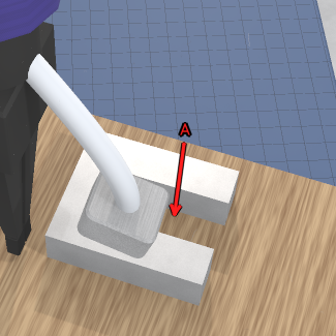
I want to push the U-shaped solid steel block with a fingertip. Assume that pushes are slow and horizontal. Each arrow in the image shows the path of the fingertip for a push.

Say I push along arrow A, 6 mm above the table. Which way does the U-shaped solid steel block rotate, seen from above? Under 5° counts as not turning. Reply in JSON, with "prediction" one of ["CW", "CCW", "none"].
{"prediction": "CW"}
